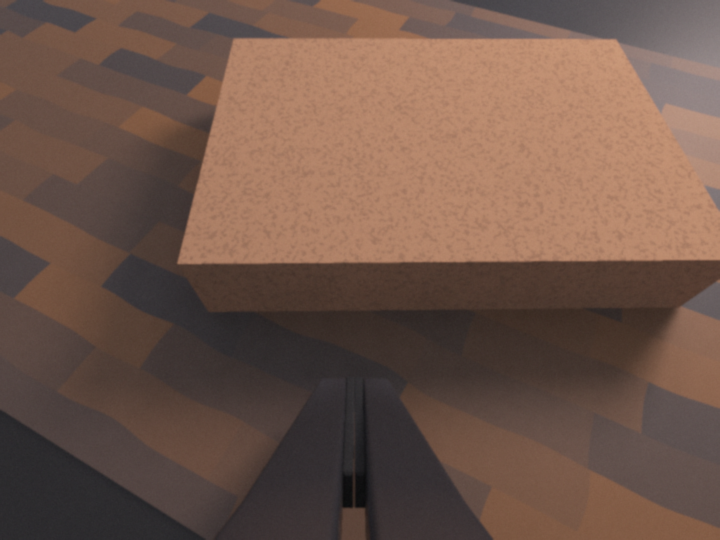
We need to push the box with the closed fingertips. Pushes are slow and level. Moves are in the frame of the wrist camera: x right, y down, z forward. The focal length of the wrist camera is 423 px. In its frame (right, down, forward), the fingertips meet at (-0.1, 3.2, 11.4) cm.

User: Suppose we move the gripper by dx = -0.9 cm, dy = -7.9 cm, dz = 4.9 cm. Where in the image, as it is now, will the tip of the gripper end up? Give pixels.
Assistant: (333, 148)

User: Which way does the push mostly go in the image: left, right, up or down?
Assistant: up

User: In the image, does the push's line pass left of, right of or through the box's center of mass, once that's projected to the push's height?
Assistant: Left of it

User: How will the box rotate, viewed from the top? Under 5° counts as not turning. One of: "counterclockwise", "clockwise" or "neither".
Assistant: clockwise
